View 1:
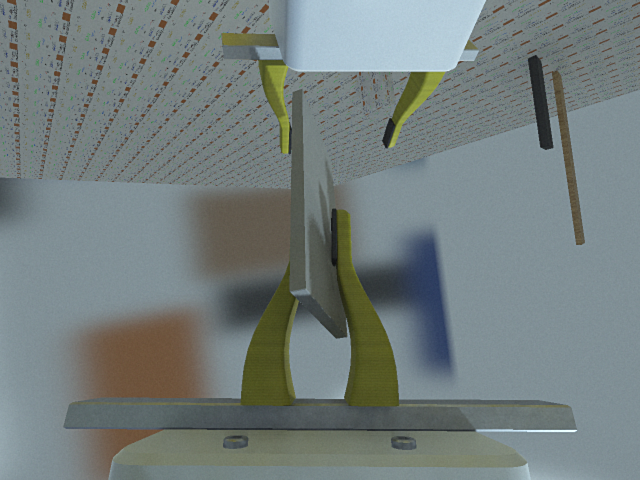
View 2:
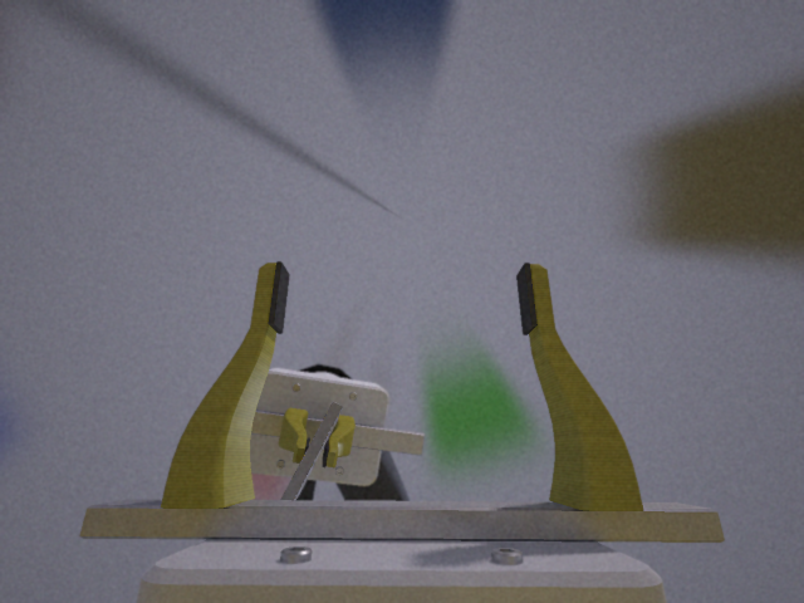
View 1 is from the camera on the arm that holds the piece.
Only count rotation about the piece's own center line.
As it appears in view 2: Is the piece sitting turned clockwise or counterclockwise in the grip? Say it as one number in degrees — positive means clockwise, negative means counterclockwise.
19

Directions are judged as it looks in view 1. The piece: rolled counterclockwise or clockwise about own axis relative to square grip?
Counterclockwise

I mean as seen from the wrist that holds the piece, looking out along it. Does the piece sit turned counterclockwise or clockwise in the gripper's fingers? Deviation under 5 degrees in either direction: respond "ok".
Counterclockwise
